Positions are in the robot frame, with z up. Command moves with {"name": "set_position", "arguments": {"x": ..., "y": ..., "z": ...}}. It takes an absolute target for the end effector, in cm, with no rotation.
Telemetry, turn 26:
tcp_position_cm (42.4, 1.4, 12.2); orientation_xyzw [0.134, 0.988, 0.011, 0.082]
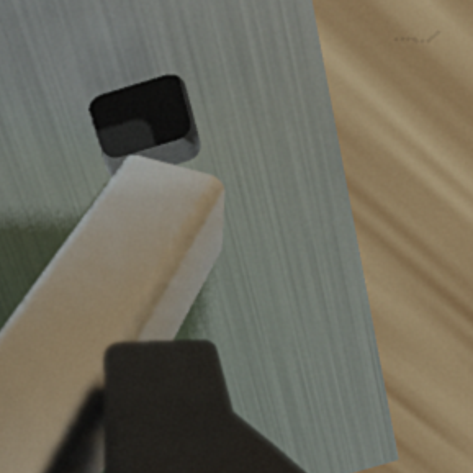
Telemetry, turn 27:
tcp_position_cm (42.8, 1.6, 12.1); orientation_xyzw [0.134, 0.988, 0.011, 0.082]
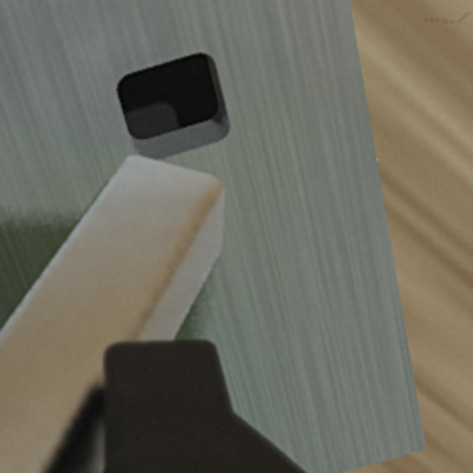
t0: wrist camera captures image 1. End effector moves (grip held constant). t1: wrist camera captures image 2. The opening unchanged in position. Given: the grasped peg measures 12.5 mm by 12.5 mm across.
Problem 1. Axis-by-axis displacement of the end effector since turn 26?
(0.4, 0.2, -0.1)
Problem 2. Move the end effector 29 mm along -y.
{"name": "set_position", "arguments": {"x": 42.8, "y": -1.3, "z": 12.1}}
